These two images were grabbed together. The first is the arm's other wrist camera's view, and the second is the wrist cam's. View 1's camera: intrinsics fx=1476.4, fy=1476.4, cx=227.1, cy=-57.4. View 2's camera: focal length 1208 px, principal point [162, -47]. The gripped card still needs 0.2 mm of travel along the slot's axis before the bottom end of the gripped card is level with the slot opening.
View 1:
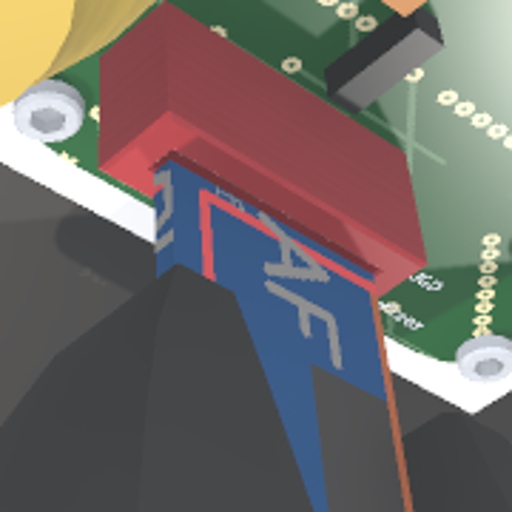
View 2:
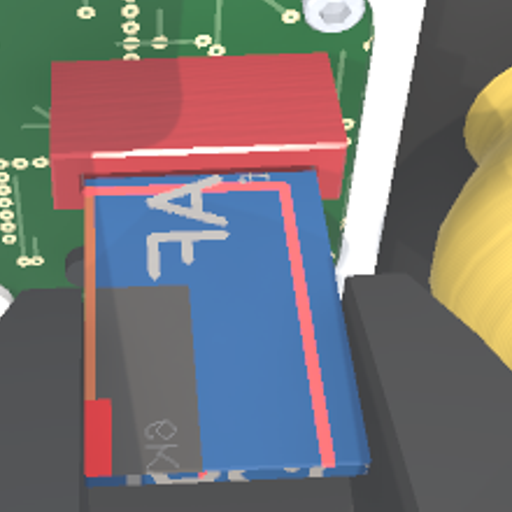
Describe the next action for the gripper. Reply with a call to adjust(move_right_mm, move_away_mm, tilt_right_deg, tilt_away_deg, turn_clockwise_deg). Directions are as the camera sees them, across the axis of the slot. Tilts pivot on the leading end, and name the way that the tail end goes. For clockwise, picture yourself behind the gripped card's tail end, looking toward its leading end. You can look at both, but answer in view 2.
adjust(-0.2, 0.1, 0, 0, 0)
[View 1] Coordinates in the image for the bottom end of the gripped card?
[267, 224]
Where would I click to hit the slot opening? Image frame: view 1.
[270, 222]
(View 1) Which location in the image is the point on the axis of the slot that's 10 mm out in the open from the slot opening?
[279, 318]
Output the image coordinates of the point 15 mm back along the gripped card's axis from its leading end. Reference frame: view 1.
[283, 374]
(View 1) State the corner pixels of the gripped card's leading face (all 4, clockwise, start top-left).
[153, 171], [170, 157], [373, 272], [356, 284]
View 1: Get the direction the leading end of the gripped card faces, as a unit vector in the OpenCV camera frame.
[-0.06, -0.63, 0.77]
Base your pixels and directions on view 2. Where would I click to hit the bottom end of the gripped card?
[200, 180]
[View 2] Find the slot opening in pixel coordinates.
[198, 179]
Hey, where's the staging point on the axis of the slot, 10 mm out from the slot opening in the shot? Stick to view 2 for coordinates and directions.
[206, 258]
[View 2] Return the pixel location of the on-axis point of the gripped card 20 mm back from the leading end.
[216, 349]
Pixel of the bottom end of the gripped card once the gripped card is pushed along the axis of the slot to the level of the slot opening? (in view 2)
[200, 178]
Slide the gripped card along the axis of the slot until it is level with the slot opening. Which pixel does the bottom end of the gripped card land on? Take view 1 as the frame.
[267, 222]
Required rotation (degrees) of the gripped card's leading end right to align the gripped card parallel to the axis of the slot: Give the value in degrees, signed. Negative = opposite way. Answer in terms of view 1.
0.2
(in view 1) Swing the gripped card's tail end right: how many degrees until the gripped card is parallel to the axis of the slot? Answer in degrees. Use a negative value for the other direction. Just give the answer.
-0.2
